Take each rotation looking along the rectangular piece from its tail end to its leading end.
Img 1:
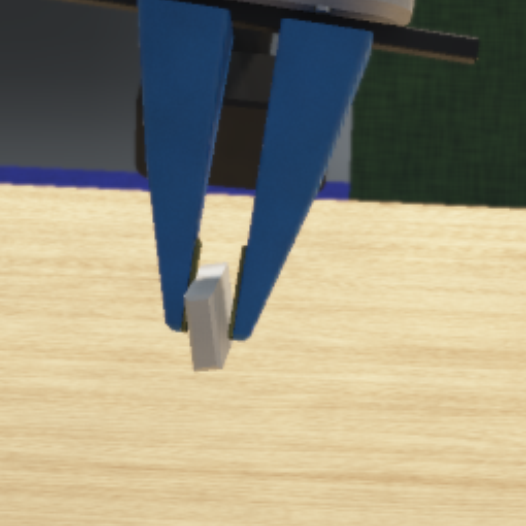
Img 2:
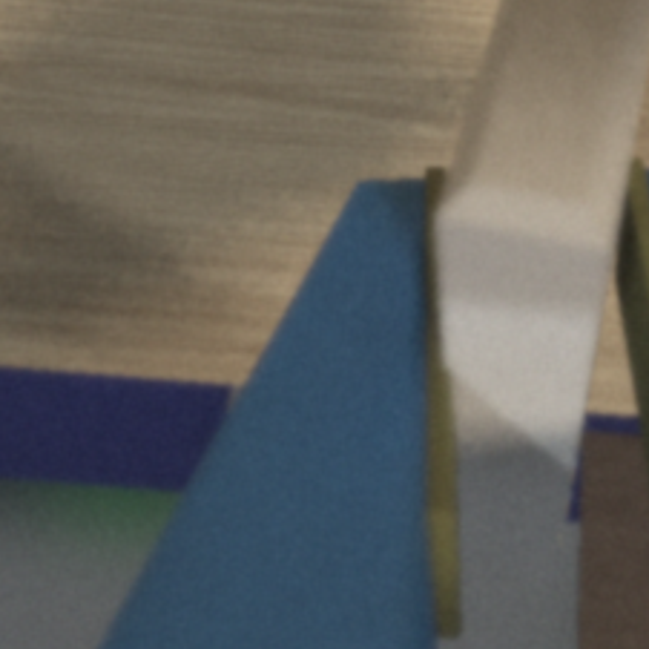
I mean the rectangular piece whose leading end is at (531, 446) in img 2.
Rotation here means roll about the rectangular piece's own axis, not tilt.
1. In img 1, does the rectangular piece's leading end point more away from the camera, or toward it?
Toward
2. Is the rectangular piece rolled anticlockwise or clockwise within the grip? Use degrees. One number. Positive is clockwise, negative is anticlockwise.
+16
